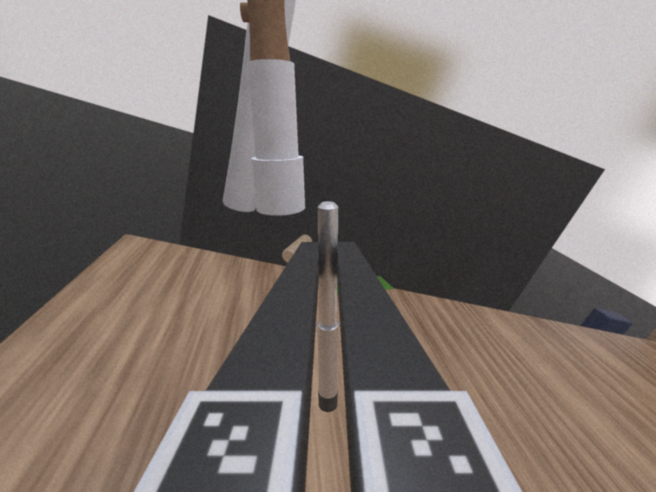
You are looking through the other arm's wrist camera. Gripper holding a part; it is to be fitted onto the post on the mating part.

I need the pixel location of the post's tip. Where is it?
(328, 203)

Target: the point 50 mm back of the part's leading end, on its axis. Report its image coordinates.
(268, 29)

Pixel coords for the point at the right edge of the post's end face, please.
(334, 203)

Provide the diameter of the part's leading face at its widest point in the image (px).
48 px

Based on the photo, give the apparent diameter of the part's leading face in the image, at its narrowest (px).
13 px

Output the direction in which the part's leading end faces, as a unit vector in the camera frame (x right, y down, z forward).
[0.01, 0.92, 0.38]

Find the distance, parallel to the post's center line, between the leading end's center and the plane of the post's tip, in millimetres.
0.2 mm

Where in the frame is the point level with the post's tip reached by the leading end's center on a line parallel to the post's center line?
(281, 209)

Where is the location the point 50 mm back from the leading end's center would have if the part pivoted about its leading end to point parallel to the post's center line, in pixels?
(270, 29)

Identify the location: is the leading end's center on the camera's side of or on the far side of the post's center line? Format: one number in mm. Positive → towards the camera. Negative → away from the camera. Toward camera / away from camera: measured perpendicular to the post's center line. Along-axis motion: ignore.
7.2

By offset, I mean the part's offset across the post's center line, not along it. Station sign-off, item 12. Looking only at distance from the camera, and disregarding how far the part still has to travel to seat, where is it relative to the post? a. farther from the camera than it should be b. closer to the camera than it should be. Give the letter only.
b

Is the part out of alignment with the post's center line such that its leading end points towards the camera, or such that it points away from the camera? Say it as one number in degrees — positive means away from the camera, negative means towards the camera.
0
